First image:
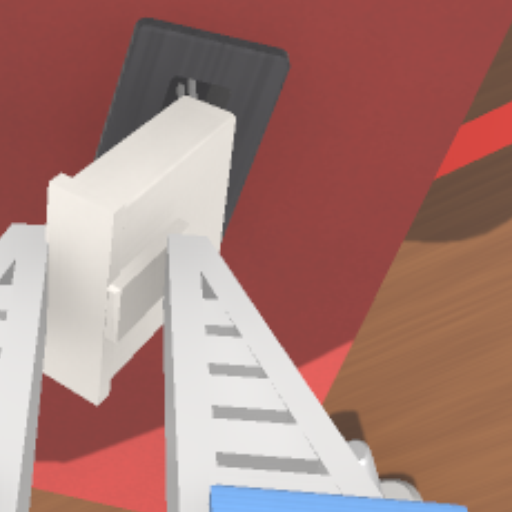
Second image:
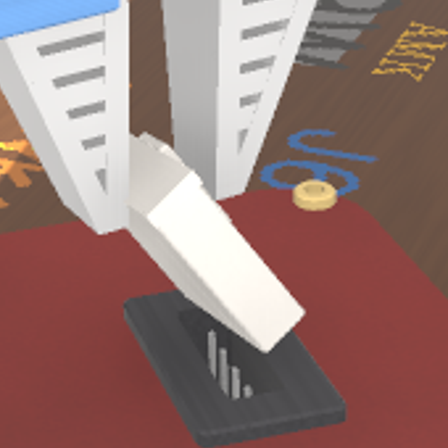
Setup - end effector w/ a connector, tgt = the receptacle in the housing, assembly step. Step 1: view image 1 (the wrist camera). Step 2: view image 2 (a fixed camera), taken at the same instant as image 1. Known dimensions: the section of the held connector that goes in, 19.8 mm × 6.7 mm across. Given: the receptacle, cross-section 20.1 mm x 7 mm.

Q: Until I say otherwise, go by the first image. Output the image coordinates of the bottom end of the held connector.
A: (201, 181)

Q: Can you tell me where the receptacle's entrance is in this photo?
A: (178, 150)

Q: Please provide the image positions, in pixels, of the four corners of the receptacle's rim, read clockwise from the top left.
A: (172, 74), (233, 88), (184, 221), (128, 208)

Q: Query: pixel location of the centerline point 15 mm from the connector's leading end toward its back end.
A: (128, 246)

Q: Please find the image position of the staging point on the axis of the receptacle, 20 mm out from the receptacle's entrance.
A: (185, 281)

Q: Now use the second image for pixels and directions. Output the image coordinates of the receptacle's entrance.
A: (228, 348)

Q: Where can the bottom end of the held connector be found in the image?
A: (243, 304)

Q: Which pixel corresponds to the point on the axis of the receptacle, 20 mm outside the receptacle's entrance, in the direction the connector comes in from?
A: (224, 199)

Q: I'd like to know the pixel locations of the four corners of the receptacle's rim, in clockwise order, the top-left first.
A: (174, 311), (228, 302), (287, 388), (229, 399)

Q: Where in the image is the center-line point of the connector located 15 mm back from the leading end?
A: (173, 221)

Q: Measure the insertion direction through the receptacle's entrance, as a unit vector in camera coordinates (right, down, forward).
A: [0.08, 0.93, 0.37]

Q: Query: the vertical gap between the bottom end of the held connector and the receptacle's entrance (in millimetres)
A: 5.3

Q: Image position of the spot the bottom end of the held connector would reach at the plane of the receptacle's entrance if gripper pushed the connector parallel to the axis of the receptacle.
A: (244, 343)

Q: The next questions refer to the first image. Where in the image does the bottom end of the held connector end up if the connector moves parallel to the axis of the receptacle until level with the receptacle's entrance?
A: (198, 150)

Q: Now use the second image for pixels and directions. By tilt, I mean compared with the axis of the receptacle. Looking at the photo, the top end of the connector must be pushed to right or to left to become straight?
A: right

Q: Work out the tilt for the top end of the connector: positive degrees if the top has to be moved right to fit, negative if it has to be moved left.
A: +31°

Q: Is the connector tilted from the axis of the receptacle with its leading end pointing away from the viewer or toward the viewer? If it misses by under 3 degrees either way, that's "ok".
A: Away

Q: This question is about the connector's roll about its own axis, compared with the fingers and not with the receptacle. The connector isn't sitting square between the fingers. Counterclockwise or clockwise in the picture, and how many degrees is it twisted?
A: Clockwise, 3°

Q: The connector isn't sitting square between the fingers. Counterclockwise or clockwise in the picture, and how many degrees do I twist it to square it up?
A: Counterclockwise, 3°

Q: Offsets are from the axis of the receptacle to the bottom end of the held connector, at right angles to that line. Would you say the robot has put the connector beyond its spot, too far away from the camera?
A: Yes

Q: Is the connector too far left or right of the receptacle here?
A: right

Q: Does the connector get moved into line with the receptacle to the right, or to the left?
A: left

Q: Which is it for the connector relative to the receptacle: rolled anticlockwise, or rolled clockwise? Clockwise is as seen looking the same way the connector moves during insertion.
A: Anticlockwise

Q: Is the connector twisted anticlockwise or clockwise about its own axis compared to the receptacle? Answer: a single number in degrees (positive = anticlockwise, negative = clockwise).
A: 12
